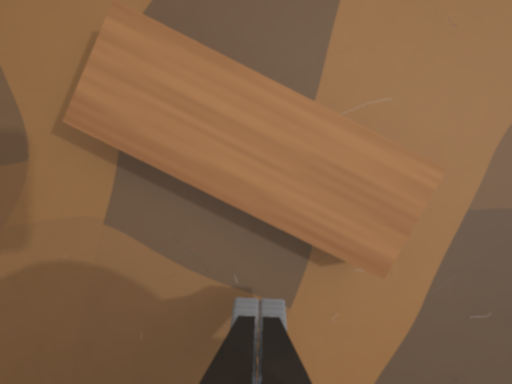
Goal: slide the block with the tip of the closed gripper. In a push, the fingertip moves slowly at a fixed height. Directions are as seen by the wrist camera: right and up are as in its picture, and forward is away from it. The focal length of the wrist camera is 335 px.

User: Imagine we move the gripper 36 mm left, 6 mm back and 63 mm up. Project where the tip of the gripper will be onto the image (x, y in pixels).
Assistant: [139, 101]

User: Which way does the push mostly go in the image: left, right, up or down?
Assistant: up

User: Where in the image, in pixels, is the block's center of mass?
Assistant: [254, 145]

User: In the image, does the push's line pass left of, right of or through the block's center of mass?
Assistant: Left of it

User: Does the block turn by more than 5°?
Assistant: Yes.

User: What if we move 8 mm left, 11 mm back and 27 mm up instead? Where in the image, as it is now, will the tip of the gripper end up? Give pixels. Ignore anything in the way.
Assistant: [231, 225]

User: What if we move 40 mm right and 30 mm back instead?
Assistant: [439, 352]
